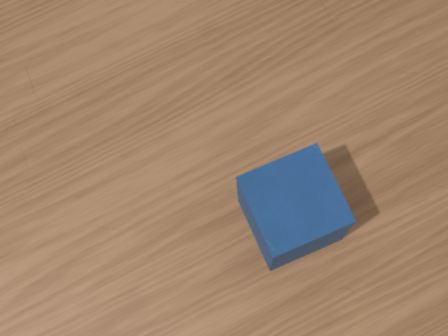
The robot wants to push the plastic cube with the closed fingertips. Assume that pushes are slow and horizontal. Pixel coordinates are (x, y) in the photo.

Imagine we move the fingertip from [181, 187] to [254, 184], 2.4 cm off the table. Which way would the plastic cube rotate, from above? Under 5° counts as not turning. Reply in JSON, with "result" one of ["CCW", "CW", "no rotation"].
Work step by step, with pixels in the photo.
In the photo, it goes mostly right.
The center of mass is at [292, 210].
The push's line passes above the center of mass.
Pushing right, above the center of mass, turns it clockwise.
Answer: {"result": "CW"}
